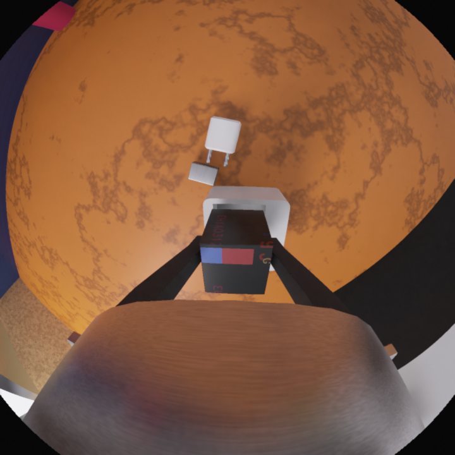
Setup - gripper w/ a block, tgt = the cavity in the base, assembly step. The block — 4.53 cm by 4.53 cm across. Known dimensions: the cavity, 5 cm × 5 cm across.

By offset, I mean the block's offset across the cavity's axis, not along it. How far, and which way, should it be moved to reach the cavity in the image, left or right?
1.5 mm right
